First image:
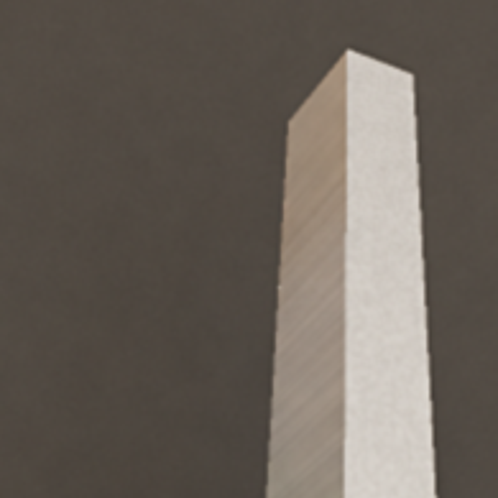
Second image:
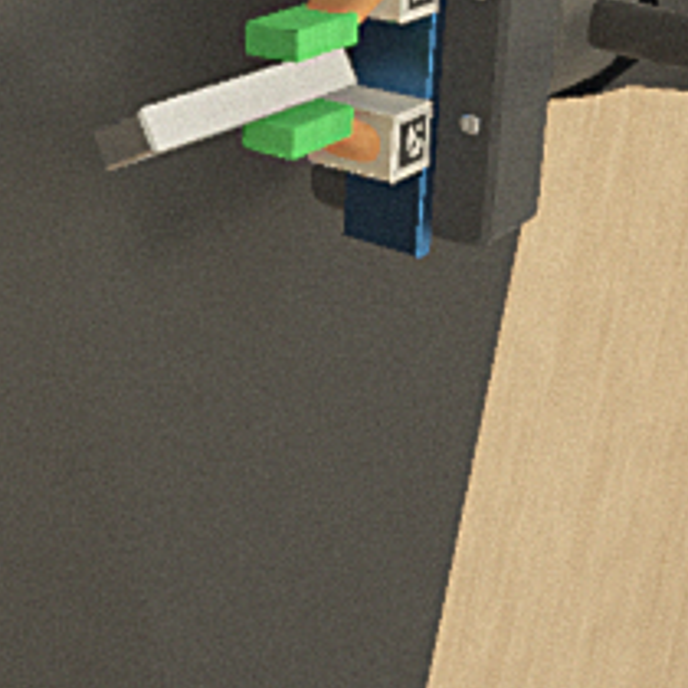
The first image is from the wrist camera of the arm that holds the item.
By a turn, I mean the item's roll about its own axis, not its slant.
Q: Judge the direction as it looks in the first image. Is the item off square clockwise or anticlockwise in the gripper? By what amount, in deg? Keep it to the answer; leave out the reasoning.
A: 29 deg clockwise
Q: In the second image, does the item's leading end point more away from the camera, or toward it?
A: Toward
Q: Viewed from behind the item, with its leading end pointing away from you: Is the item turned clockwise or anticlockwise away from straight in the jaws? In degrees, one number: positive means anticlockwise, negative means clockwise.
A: -29
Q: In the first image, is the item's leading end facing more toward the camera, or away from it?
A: Away
